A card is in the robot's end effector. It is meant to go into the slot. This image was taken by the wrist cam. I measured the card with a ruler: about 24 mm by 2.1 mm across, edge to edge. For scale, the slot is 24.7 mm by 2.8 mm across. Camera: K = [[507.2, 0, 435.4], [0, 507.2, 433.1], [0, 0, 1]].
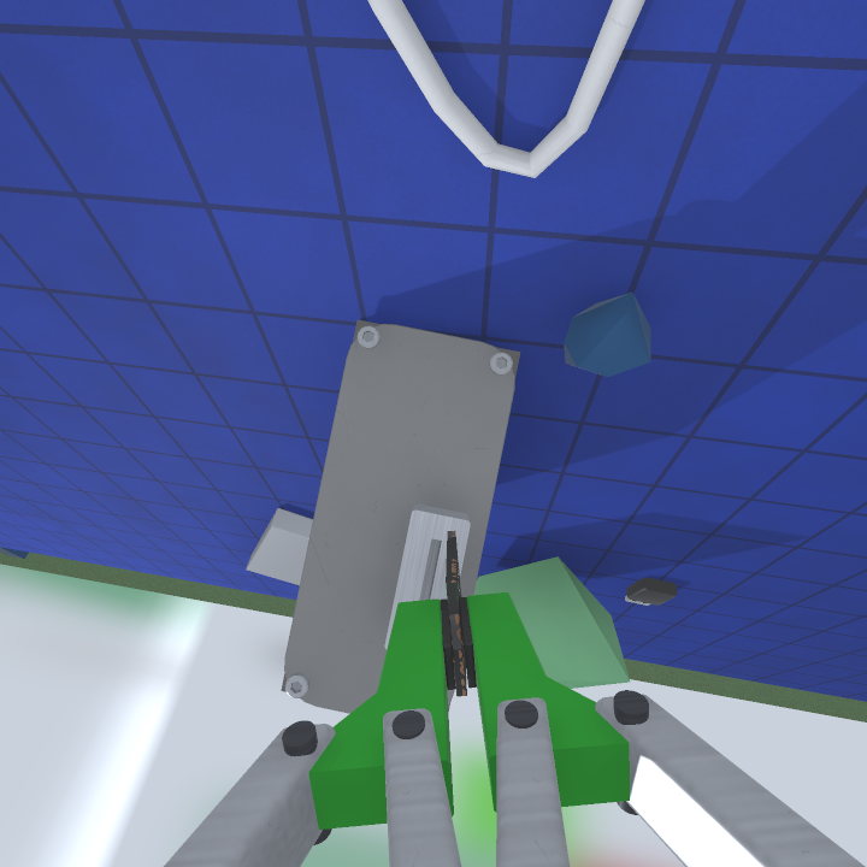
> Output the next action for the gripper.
Swing the card's rear end 8 degrees up in the image, pivoting on its leading end. Twist it 17 degrees clockwise, as seen from its rear end. Move the card 7.3 mm left and 3.5 mm down in the image. Then slide it straight in.
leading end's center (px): (455, 575)
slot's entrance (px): (427, 585)
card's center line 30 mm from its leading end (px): (456, 634)
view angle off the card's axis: 22 degrees
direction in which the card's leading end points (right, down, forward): [0.03, -0.12, 0.99]
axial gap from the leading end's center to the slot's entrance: 3.2 mm
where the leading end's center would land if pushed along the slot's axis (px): (455, 572)
